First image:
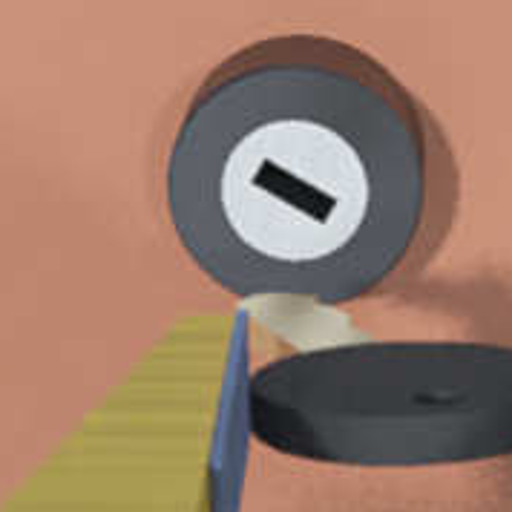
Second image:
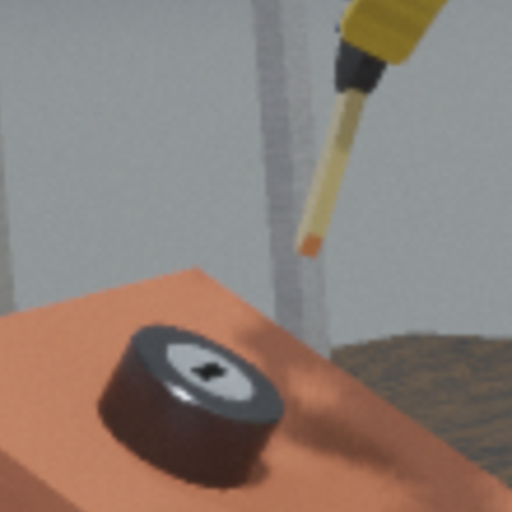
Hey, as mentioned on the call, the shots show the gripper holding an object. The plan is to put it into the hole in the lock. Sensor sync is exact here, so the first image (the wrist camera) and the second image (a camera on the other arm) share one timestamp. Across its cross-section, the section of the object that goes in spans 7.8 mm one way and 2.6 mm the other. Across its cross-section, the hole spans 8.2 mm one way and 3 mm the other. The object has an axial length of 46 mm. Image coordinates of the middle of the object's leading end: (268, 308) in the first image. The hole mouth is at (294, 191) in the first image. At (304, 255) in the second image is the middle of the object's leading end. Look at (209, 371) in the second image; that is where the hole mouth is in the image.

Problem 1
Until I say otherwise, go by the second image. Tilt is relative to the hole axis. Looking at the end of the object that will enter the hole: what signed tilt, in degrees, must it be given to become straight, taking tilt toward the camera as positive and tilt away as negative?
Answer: -19°

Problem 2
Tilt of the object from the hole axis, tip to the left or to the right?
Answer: right

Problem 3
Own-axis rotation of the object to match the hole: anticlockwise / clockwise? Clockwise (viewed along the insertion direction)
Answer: clockwise
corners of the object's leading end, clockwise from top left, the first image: (254, 295), (280, 292), (281, 321), (256, 324)
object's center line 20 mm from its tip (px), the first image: (342, 357)
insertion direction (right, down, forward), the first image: [0.02, -0.39, 0.92]
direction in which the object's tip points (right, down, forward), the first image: [-0.35, -0.23, 0.91]
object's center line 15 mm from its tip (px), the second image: (334, 152)
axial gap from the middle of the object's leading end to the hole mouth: 22.1 mm
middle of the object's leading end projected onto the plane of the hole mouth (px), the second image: (232, 384)
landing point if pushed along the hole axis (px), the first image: (286, 227)

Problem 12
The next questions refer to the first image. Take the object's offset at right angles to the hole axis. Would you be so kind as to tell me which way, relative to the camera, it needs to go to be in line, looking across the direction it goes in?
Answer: Toward the camera

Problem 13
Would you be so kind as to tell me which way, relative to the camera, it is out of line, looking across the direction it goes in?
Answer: Away from the camera

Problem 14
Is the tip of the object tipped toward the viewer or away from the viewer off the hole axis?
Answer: away

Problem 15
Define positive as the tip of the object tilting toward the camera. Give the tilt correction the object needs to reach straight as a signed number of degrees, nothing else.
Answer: 13
